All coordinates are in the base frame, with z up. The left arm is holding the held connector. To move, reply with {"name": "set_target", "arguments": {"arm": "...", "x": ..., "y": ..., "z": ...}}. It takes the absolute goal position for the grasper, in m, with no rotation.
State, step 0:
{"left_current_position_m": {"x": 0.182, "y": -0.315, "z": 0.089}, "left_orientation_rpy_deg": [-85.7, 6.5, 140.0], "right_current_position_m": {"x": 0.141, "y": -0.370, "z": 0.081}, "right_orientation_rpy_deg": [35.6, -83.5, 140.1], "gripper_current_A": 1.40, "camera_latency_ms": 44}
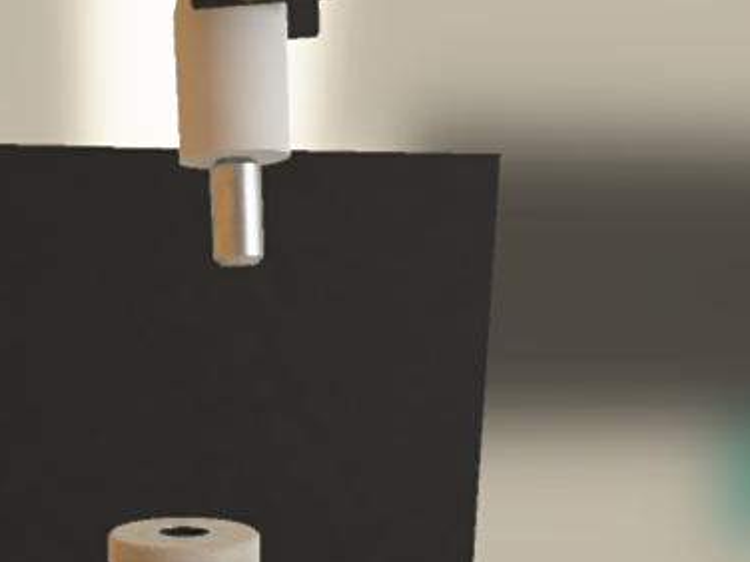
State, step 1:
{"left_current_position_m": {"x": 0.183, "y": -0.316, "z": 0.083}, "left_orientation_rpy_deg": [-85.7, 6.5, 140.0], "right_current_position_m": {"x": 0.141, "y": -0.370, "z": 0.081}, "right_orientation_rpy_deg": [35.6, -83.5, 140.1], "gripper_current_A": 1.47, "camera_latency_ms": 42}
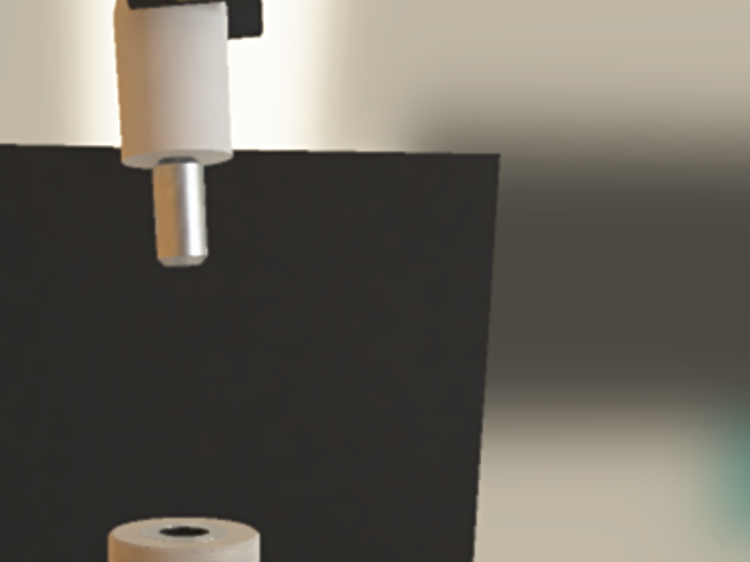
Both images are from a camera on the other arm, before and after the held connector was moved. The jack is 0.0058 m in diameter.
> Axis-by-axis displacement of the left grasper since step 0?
{"x": 0.001, "y": -0.001, "z": -0.006}
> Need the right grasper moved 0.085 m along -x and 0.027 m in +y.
{"name": "set_target", "arguments": {"arm": "right", "x": 0.056, "y": -0.343, "z": 0.081}}
